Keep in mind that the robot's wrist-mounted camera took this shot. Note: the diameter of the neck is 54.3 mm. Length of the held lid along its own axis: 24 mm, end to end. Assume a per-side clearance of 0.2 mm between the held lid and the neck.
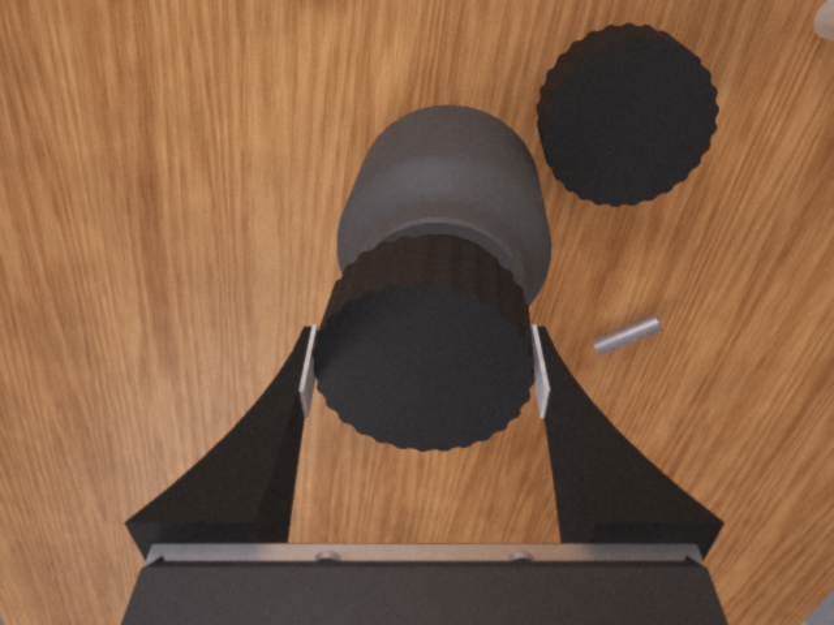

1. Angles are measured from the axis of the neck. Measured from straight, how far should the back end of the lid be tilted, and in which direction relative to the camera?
1.6°, toward the camera

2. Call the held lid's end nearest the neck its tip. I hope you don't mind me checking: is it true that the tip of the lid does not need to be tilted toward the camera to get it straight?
Yes
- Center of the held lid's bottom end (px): (428, 322)
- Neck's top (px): (439, 297)
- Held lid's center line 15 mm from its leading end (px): (424, 355)
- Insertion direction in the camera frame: [0.07, -0.56, 0.82]
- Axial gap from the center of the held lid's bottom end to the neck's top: 0.0139 m
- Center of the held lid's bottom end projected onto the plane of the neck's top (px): (431, 296)
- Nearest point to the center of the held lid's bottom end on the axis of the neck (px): (436, 323)
